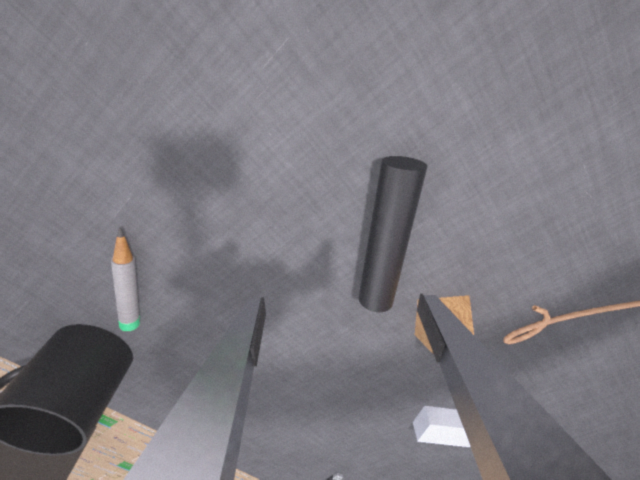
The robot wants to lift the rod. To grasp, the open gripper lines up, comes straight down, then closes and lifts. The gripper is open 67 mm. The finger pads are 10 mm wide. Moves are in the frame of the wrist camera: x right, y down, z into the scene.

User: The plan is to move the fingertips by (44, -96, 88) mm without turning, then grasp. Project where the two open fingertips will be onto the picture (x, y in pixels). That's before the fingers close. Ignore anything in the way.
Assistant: (347, 146) and (441, 144)

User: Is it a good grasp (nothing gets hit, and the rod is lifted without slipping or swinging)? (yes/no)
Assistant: no
